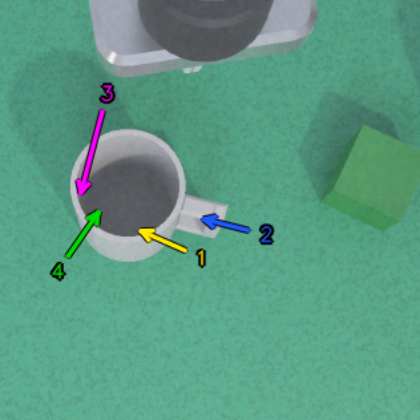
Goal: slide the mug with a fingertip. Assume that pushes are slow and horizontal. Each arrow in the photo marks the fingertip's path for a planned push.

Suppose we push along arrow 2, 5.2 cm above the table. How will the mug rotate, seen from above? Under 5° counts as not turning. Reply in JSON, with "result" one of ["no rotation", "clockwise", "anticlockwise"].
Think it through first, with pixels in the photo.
The push goes from [247, 230] to [204, 219].
In the photo, it goes mostly left.
The center of mass is at [137, 203].
The push's line passes through the center of mass.
Pushing left, through the center of mass, slides it with almost no turn.
Answer: {"result": "no rotation"}
